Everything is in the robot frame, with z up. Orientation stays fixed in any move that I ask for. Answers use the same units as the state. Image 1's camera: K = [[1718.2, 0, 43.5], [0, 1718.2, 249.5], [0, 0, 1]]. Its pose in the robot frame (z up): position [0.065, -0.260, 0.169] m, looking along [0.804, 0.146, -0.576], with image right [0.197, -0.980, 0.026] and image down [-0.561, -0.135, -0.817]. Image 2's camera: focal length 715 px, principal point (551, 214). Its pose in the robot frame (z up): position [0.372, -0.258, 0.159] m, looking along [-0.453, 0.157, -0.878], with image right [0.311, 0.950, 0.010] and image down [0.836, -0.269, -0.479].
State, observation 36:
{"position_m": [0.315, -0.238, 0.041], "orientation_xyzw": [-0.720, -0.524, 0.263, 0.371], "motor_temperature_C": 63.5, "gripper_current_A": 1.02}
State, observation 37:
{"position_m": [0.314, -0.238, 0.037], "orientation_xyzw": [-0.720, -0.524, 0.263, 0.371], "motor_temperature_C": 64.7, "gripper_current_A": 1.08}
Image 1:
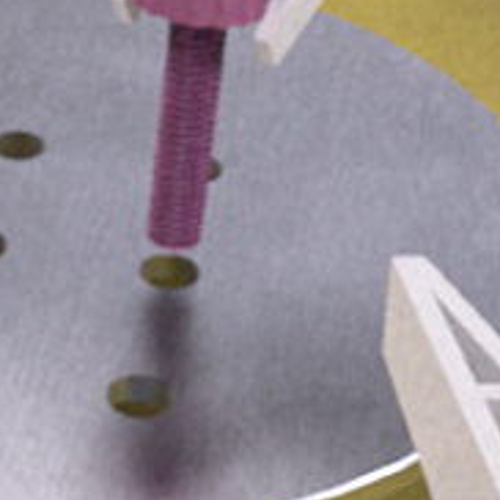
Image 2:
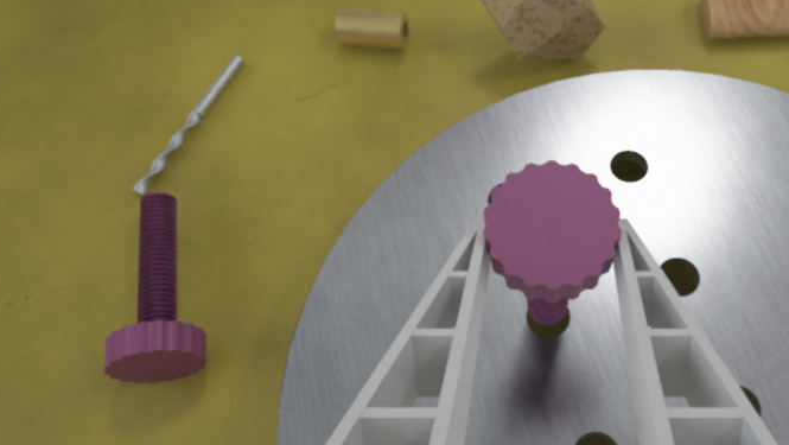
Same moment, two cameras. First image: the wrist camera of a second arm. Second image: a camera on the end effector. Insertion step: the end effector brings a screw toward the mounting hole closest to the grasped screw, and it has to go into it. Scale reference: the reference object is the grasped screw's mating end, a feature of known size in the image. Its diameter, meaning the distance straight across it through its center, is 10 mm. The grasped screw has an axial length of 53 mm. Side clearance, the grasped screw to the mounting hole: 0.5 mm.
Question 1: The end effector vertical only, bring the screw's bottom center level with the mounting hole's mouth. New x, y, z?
[0.314, -0.238, 0.030]
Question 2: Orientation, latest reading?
[-0.720, -0.524, 0.263, 0.371]
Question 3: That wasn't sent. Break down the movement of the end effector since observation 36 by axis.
[-0.001, 0.000, -0.004]
